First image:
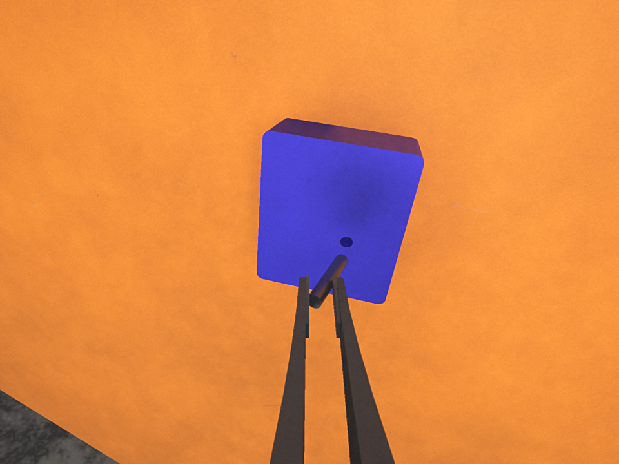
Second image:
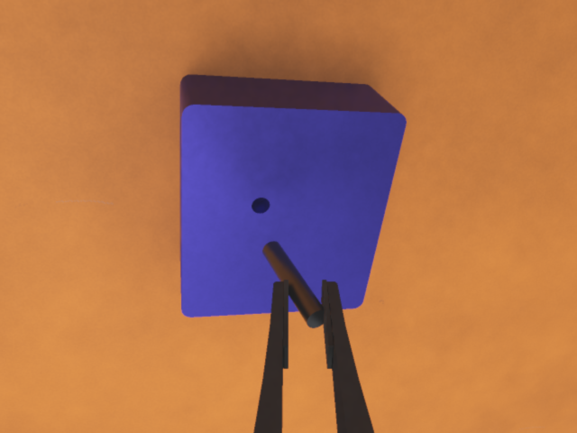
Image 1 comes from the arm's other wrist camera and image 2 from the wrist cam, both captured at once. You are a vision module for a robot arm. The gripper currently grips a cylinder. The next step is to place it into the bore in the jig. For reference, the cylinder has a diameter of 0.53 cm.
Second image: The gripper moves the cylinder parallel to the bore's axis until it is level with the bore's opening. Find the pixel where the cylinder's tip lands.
(260, 213)

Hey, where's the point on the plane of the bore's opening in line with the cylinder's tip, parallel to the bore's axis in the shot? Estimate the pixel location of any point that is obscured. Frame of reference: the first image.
(346, 236)

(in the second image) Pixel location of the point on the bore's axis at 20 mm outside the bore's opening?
(272, 242)

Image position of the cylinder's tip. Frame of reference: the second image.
(271, 249)

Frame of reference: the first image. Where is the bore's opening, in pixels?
(346, 242)

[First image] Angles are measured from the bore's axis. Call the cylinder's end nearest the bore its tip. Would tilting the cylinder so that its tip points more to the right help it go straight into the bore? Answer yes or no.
no

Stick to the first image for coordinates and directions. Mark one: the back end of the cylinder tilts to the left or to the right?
left

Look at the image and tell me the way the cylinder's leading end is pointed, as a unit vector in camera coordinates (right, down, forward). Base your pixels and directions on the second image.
[-0.39, -0.51, 0.76]

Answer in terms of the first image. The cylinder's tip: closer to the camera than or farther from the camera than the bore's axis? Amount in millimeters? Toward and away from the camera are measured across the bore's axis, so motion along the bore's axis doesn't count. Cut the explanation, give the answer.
closer, 2.7 mm

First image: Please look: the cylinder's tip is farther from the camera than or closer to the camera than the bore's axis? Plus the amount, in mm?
closer, 2.7 mm

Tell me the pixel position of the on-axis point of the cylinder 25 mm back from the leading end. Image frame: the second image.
(311, 309)

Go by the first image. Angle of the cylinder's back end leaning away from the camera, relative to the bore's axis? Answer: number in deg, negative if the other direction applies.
-0.2

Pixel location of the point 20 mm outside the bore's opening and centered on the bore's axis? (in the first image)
(341, 267)

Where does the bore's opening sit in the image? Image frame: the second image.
(260, 205)

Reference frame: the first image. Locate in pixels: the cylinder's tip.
(341, 260)

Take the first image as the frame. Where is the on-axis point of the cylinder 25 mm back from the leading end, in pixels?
(317, 295)

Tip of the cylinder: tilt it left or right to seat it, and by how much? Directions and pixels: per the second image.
Right by 11.1°

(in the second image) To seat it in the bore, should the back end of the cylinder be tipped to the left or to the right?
left
